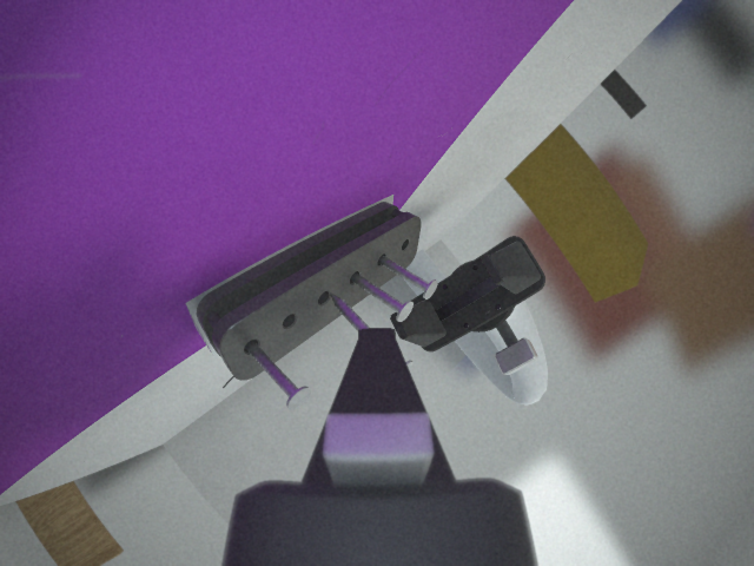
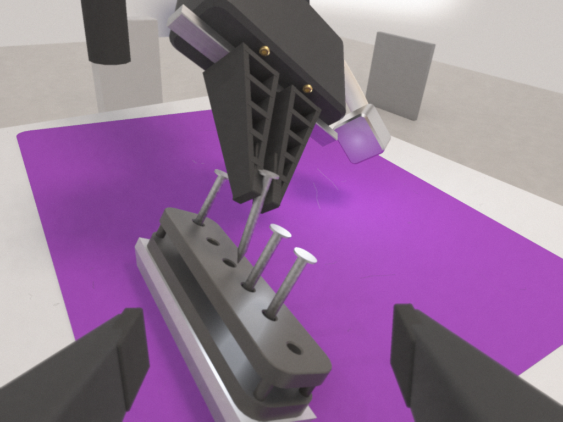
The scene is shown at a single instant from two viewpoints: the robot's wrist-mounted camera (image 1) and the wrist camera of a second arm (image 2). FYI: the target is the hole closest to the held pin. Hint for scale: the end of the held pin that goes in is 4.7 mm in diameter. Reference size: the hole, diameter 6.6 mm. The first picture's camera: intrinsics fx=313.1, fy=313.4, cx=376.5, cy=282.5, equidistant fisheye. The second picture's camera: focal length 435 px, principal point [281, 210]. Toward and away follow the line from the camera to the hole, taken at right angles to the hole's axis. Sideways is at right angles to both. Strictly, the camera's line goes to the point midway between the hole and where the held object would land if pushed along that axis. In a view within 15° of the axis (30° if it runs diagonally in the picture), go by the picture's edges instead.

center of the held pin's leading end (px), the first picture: [330, 293]
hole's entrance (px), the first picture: [324, 298]
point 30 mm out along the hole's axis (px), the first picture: [374, 336]
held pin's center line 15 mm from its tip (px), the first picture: [351, 316]
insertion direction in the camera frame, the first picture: [-0.74, -0.49, 0.47]
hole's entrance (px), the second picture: [229, 262]
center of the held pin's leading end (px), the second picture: [237, 263]
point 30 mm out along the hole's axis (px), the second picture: [258, 210]
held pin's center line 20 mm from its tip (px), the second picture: [250, 225]
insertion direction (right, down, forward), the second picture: [-0.48, 0.85, 0.22]
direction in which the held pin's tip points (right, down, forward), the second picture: [-0.33, 0.92, 0.23]
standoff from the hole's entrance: 1.8 mm
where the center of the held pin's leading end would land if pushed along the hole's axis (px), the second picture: [236, 266]
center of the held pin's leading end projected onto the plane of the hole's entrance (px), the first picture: [327, 291]
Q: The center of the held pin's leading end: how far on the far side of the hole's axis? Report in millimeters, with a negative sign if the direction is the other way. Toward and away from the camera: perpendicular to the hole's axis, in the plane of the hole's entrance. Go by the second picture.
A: 0.4
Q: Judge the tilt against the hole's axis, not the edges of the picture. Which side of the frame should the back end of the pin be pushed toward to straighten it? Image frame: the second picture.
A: Right
